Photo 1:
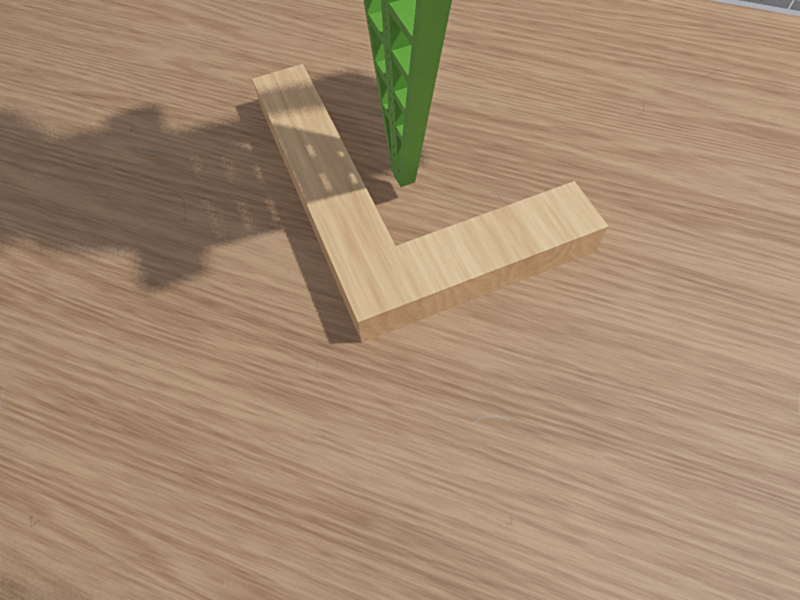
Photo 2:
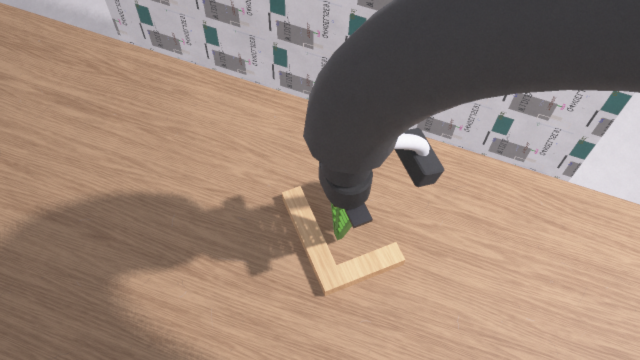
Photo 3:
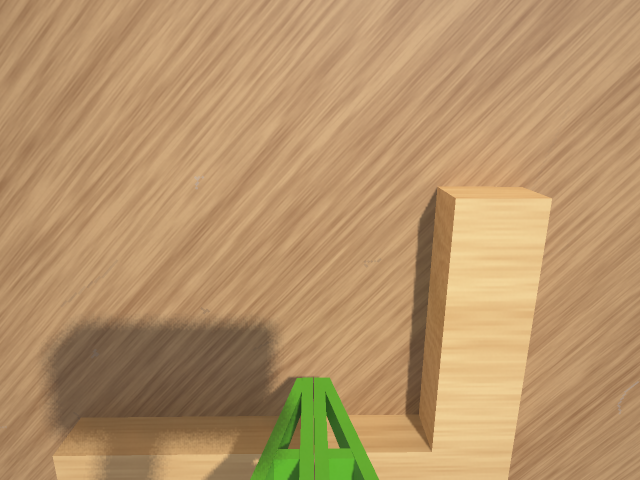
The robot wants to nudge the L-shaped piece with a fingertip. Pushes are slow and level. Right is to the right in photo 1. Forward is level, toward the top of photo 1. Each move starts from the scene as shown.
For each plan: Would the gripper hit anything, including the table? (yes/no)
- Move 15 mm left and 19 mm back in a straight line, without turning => yes
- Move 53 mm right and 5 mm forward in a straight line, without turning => no
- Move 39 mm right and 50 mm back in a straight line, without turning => yes
